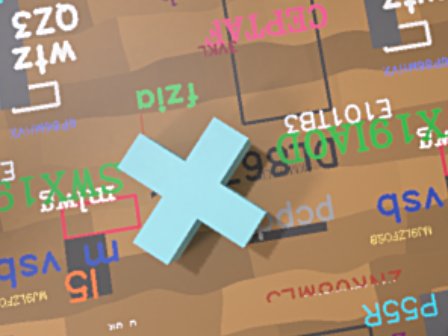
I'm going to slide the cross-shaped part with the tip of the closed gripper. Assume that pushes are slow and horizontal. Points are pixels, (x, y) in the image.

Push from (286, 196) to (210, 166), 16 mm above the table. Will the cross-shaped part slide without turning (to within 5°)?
No
